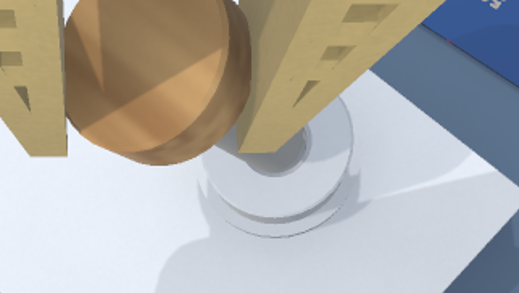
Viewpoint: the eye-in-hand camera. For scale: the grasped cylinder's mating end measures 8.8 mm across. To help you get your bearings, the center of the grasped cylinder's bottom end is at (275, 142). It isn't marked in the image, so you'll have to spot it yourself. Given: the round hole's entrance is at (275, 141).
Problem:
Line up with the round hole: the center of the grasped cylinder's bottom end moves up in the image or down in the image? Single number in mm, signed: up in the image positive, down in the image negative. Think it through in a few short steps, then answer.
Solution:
Tip at (275, 142), round hole at (275, 141)
Gap along the axis ≈ 3.7 mm
Pushed straight in, it lands at (275, 146)
Its miss has a component of 5.4 px down in the image
Scale that way ≈ 6.77 px/mm
Offset = 5.4 / 6.77 = 0.8 mm
Final answer: 0.8
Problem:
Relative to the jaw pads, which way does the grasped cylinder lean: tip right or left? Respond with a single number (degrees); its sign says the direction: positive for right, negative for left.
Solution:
32
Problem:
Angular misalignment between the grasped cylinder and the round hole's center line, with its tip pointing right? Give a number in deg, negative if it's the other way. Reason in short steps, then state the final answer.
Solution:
Tip at (275, 142)
30 mm back along its center line: (185, 84)
If it were straight, that would be at (271, 96)
The difference has a component of 87.7 px left
At about 8.96 px/mm, that's 87.7 / 8.96 = 9.8 mm
Its back end leans asin(9.8 / 30) = 19° that way, so its tip points right
Final answer: 19
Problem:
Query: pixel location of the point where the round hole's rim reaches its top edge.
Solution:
(275, 110)
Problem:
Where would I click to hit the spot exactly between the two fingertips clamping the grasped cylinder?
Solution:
(150, 99)
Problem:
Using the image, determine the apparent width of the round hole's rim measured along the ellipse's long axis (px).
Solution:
64
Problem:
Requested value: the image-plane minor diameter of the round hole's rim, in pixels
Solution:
61
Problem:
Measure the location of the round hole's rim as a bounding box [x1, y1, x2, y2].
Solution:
[244, 110, 307, 172]
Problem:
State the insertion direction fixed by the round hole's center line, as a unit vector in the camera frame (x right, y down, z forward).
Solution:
[0.20, -0.02, 0.98]
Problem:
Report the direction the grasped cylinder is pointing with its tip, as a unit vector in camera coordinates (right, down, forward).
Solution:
[0.51, 0.05, 0.86]
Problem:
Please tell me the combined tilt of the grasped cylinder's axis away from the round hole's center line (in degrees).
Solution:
20
